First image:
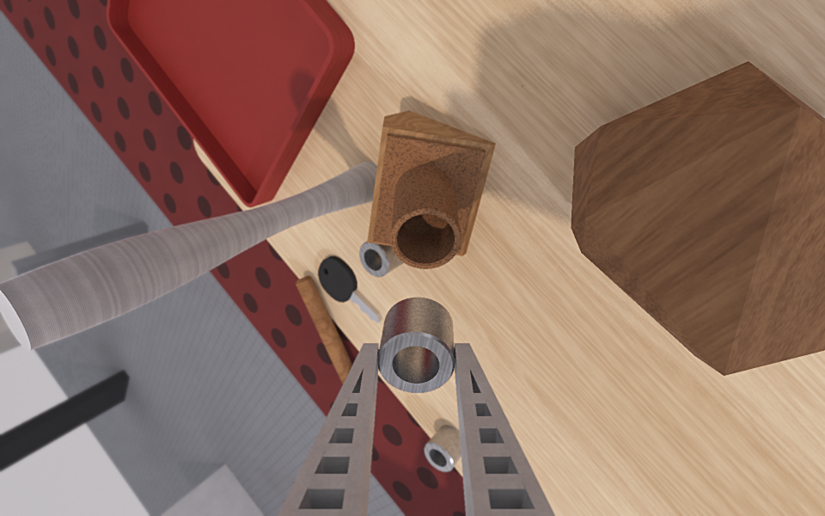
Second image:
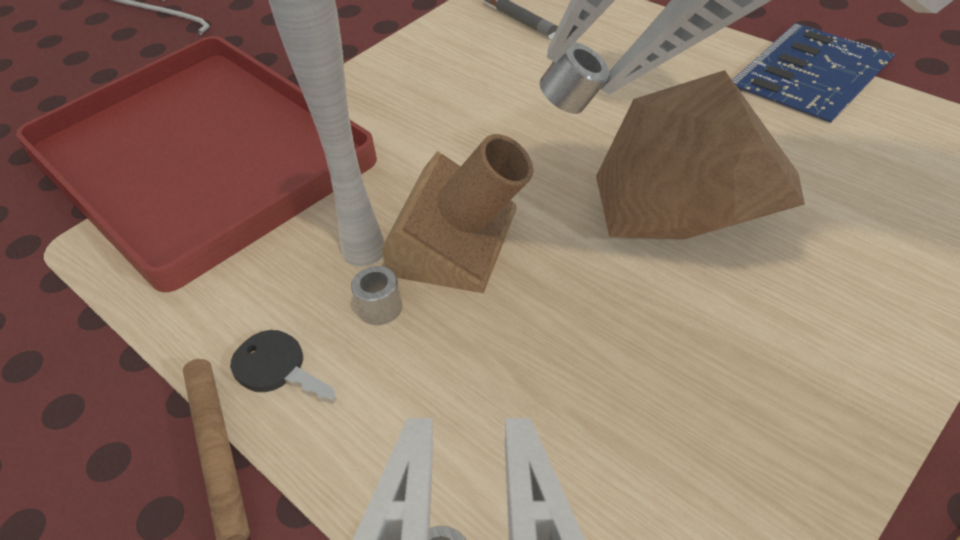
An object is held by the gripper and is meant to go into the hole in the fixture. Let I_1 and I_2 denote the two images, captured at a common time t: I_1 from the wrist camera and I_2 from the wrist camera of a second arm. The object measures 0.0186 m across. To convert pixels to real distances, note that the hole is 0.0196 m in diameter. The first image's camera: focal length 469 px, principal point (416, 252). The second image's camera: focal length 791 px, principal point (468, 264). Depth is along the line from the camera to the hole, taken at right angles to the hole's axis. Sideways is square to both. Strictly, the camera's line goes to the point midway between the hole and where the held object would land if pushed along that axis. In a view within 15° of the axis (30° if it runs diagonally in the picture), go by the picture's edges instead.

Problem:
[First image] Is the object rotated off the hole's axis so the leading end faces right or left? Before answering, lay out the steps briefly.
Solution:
Leading end at (418, 326)
10 mm back along its center line: (416, 350)
If it were straight, that would be at (418, 353)
The difference has a component of 1.7 px left
At about 4.0 px/mm, that's 1.7 / 4.0 = 0.4 mm
Its back end leans asin(0.4 / 10) = 2° that way, so its leading end points right
Answer: Right

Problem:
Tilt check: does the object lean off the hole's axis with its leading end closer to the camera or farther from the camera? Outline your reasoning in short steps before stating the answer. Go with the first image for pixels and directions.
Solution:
If it were straight, the object would be seen about 42° from end-on
It's seen about 36° from end-on
Its back end leans 42 - 36 = 6° closer to the camera, so its leading end points farther from the camera
Answer: Farther

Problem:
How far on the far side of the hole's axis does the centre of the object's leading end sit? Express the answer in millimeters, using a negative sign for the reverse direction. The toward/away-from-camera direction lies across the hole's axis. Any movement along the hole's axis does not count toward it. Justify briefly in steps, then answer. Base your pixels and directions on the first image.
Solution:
The first image: leading end at (418, 326), hole at (425, 240)
The second image: leading end at (562, 94), hole at (508, 158)
Let g be the gap along the axis, d the offset away from the first image's camera, and s the offset to the right in the first image
s ≈ -2.7 mm
In the first image it looks 23.0 mm out along the axis: 0.52 g + 0.86 d + 0.01 s = 23.0
In the second image it looks 29.1 mm out along the axis: 0.76 g - 0.59 d + 0.26 s = 29.1
Solving: g = 40.8 mm, d = 2.1 mm
Answer: +2.1

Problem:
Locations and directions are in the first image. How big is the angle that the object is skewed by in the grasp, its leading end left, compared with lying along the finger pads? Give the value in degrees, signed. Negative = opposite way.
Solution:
-3

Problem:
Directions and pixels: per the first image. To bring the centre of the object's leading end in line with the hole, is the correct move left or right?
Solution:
Right

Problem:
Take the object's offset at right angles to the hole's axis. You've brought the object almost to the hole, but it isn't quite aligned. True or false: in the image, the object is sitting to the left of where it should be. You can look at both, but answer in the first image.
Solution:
True
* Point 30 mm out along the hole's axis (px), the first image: (427, 295)
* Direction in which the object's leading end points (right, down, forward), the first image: [0.04, -0.45, 0.89]
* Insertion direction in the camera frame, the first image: [0.00, -0.54, 0.84]
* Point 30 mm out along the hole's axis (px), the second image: (551, 112)
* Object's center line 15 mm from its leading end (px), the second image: (586, 62)
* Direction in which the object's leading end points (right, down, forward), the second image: [-0.46, 0.56, 0.68]
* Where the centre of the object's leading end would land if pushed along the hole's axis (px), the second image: (501, 160)
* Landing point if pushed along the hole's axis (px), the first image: (418, 246)
